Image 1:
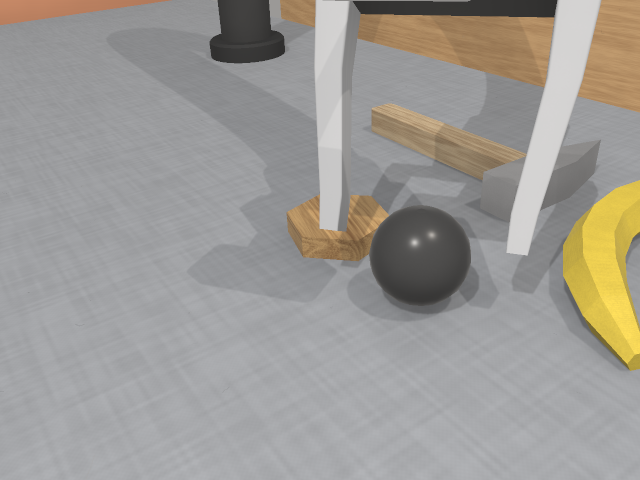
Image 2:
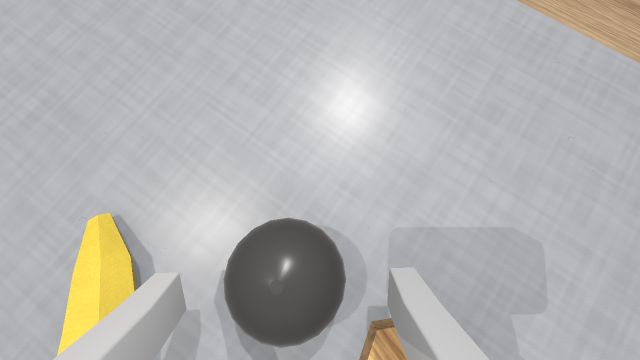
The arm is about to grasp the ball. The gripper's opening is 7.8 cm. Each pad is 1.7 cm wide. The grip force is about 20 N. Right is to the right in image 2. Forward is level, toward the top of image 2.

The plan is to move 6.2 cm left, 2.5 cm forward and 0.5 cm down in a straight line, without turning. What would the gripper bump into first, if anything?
The ball
